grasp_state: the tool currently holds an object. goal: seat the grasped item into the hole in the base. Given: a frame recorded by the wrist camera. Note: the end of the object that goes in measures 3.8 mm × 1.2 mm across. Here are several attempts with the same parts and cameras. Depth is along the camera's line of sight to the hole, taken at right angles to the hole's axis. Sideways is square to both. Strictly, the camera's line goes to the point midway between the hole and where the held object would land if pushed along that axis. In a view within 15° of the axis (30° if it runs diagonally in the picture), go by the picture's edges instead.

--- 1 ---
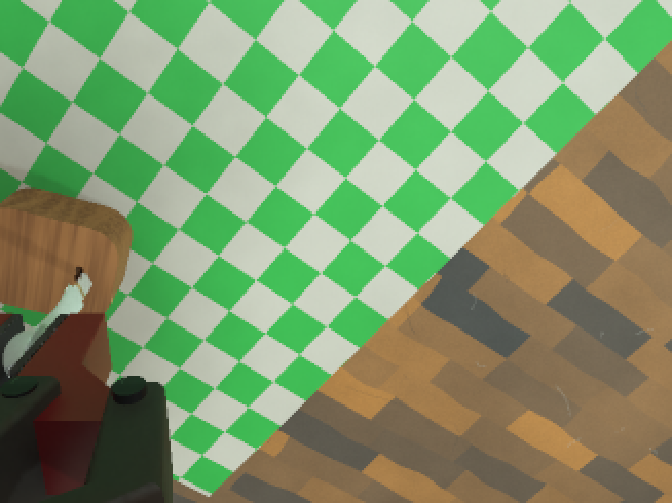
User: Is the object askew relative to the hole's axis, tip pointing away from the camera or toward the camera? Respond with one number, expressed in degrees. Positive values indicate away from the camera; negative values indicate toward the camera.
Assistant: 8

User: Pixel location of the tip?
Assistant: [87, 279]

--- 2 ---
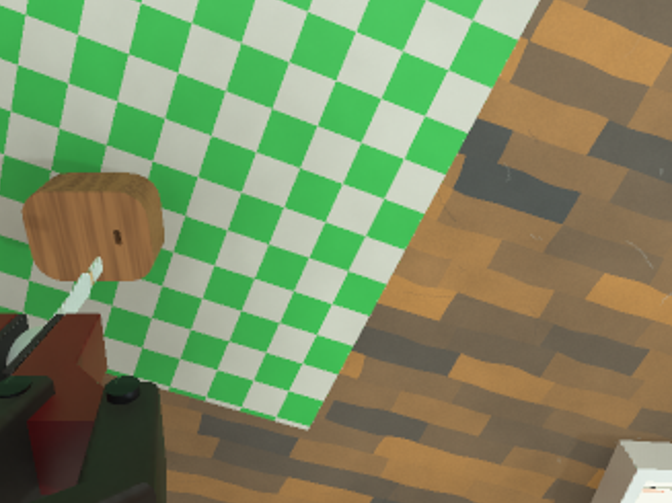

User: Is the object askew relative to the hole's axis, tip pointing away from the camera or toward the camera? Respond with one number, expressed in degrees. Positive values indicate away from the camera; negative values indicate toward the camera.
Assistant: 0

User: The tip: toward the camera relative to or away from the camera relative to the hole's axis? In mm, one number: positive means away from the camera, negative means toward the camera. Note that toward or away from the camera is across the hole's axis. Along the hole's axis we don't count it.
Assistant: 0.0

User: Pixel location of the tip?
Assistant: [99, 263]

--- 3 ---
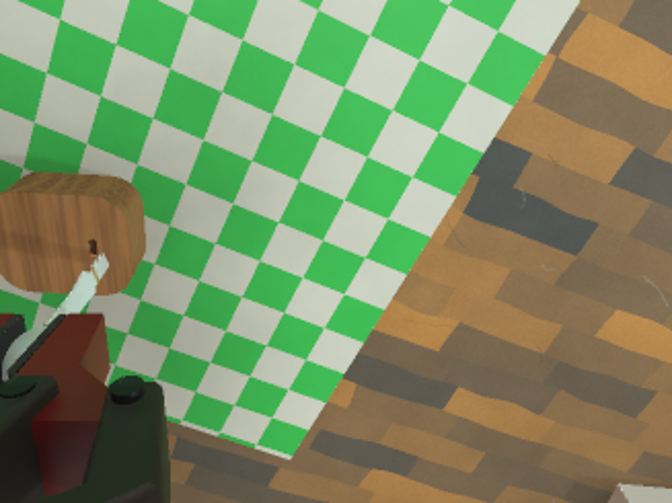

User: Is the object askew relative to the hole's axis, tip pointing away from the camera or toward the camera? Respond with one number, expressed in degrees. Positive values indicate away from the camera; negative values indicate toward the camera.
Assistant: -3

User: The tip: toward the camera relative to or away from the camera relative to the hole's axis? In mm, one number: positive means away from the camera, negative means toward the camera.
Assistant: 1.2

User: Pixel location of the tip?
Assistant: [104, 260]

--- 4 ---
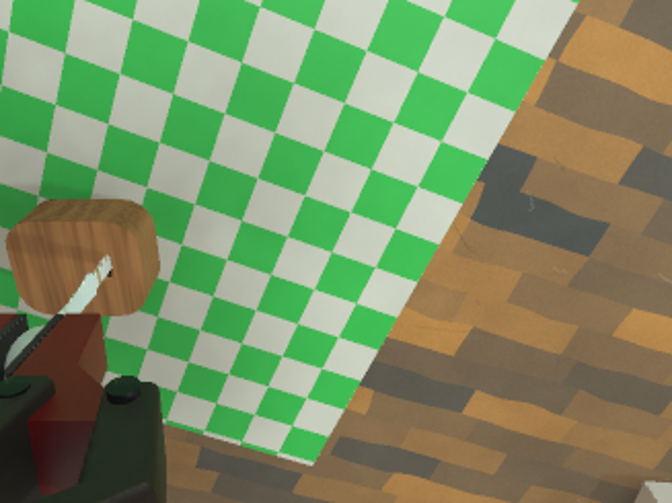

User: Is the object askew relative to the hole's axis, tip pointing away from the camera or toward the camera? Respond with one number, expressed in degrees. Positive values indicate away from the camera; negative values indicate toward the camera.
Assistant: -2

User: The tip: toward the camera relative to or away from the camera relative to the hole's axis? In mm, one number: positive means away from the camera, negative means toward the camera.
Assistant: -3.3

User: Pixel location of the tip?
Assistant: [108, 262]
